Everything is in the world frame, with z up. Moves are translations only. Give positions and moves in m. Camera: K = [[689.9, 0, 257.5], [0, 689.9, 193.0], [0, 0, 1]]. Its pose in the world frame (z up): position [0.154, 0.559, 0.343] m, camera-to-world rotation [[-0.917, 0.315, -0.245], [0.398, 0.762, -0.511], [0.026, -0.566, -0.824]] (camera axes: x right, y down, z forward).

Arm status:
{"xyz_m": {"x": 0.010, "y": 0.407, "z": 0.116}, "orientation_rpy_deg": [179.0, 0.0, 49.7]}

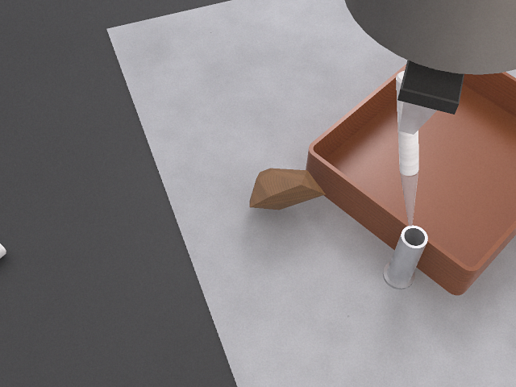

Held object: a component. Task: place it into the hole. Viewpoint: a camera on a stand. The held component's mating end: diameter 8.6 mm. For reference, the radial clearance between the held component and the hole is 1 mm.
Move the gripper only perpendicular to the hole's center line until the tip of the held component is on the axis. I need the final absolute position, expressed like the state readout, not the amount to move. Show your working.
Now at {"x": 0.010, "y": 0.407, "z": 0.116}
Move by {"x": -0.001, "y": 0.004, "z": 0.000}
x: 0.010 - 0.001 = 0.009
y: 0.407 + 0.004 = 0.411
z: 0.116 + 0.000 = 0.116
Final answer: {"x": 0.009, "y": 0.411, "z": 0.116}

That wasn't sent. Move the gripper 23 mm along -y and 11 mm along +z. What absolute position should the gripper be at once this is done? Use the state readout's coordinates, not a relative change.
{"x": 0.010, "y": 0.384, "z": 0.127}
